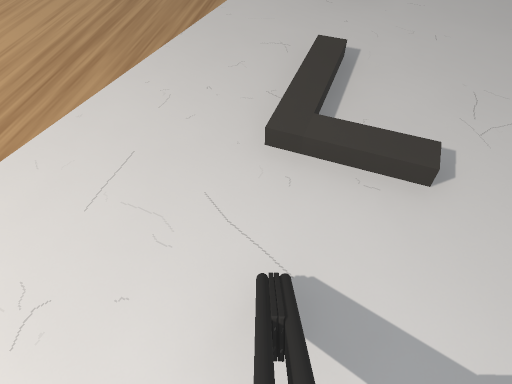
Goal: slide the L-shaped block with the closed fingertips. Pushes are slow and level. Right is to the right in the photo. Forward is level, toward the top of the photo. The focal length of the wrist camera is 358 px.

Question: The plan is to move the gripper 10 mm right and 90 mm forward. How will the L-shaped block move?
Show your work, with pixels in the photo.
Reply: The push goes from [273, 289] to [286, 127].
In the photo, it goes mostly up.
The center of mass is at [330, 106].
The push's line passes left of the center of mass.
Pushing up, left of the center of mass, turns it clockwise.
Answer: It slides, and turns clockwise by about 10° (seen from above).

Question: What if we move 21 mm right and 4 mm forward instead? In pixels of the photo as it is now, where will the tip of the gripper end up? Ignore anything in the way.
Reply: [330, 279]
